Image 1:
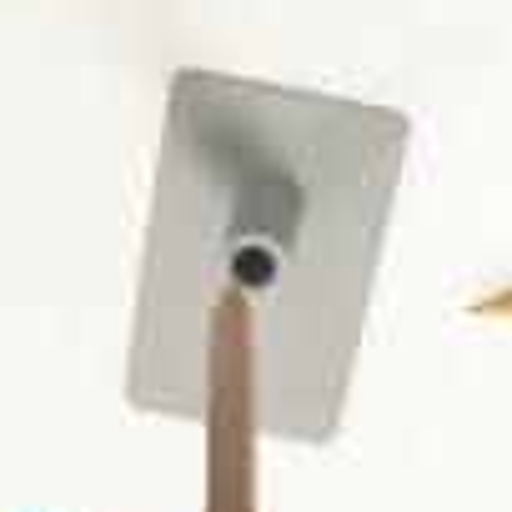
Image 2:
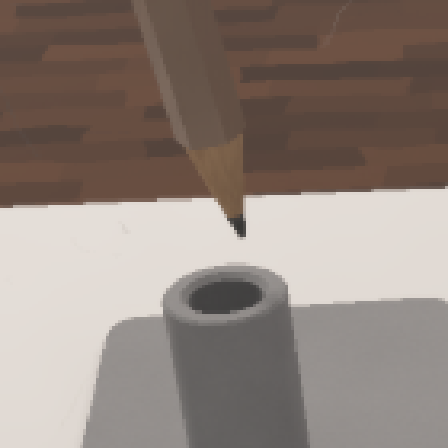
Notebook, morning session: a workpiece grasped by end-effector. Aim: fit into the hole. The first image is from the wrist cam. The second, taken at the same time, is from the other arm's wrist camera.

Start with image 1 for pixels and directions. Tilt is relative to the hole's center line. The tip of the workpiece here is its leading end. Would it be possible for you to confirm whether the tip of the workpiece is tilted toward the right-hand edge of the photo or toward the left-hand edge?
It is tilted toward the left-hand edge.
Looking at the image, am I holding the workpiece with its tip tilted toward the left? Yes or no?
Yes
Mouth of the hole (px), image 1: (252, 267)
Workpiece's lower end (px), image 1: (232, 282)
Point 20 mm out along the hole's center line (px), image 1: (239, 312)
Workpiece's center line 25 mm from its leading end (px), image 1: (232, 342)
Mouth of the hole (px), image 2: (224, 292)
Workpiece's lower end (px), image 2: (242, 236)
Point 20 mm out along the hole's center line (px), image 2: (199, 135)
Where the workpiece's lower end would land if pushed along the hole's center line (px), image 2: (250, 287)
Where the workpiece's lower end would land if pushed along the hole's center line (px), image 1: (237, 267)
